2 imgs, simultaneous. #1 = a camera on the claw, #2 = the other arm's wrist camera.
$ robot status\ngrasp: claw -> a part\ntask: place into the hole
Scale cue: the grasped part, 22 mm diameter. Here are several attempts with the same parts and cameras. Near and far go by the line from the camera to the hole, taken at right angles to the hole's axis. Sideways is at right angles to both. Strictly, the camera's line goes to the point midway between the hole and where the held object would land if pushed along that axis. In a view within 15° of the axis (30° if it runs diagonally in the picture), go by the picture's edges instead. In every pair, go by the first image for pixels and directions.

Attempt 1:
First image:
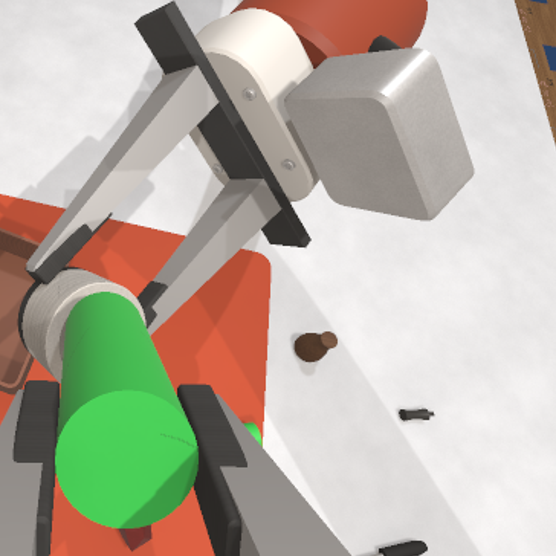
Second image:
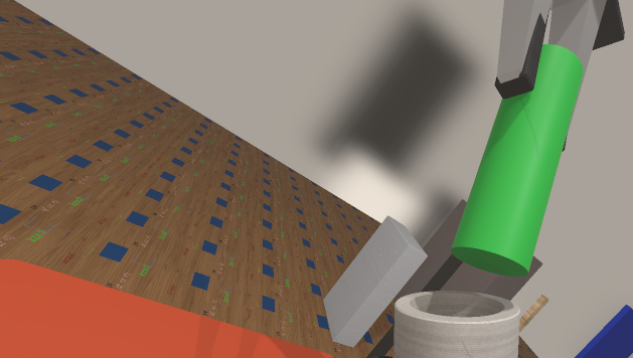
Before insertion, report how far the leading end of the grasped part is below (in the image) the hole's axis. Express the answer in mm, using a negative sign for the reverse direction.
-2.9

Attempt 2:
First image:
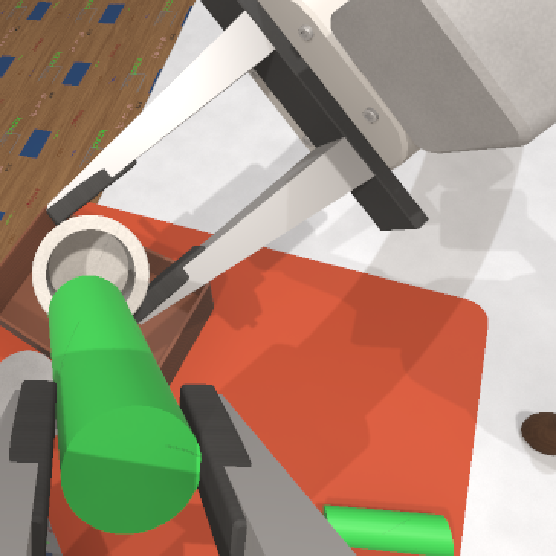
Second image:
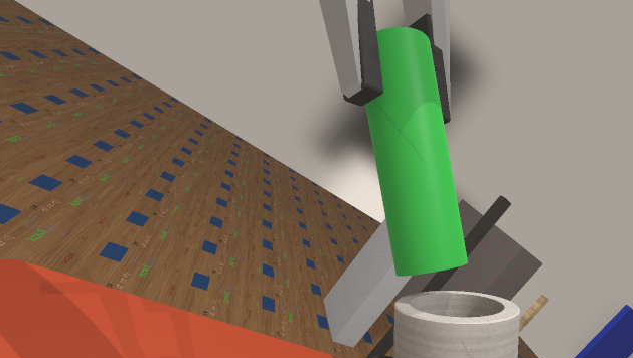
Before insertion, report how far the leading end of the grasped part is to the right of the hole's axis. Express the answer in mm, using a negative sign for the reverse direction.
-1.2

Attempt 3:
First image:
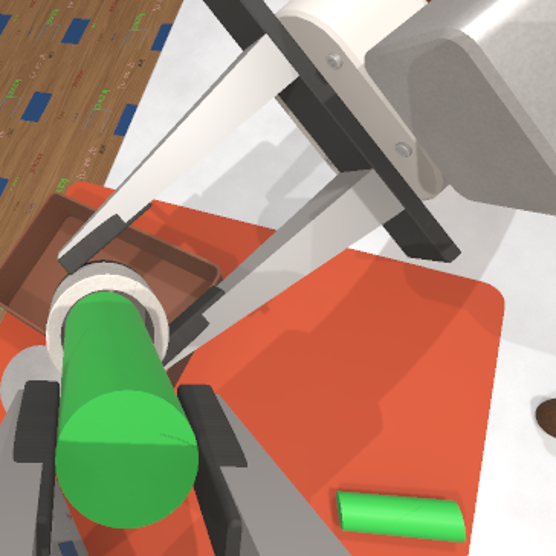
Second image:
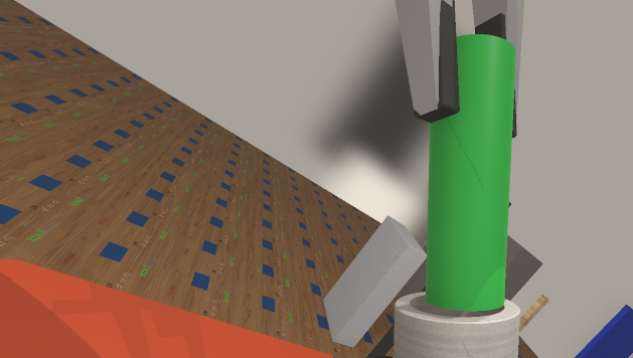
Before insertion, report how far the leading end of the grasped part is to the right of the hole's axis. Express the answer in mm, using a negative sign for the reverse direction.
-0.7

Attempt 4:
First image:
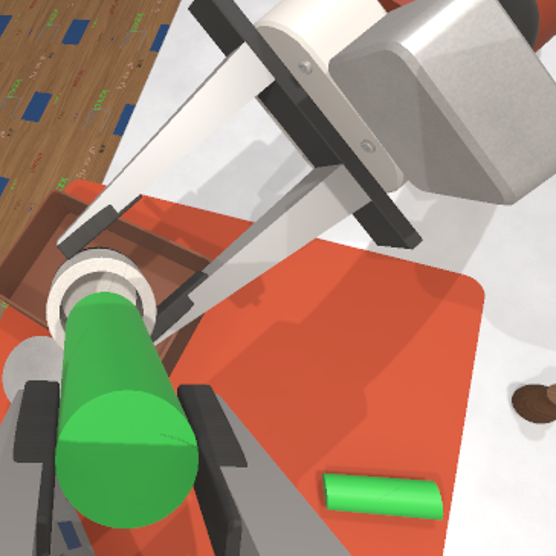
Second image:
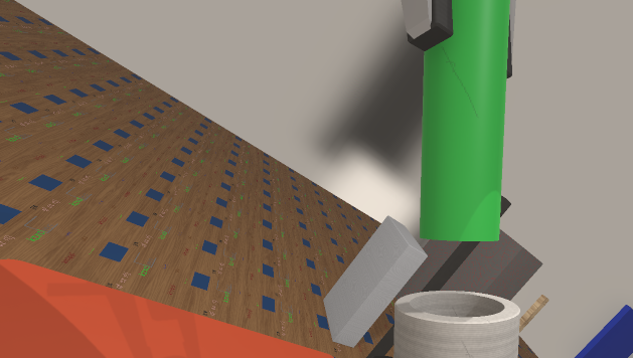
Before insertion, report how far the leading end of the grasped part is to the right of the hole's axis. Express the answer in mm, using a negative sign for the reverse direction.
0.0

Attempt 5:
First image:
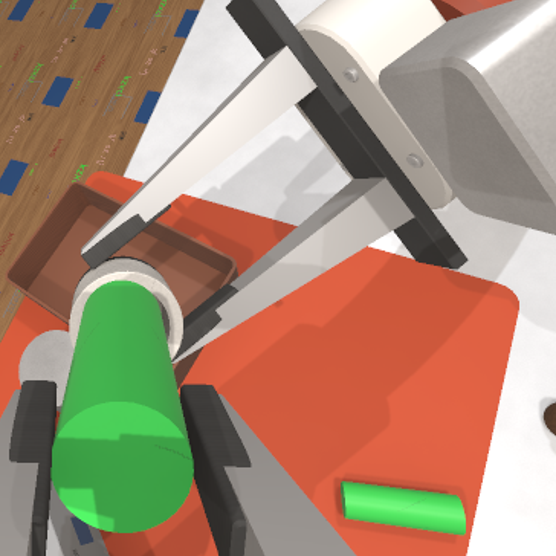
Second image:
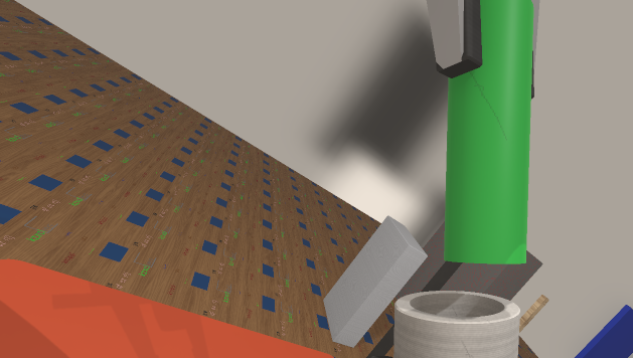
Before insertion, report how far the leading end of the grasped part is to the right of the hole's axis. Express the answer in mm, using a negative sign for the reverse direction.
-0.8
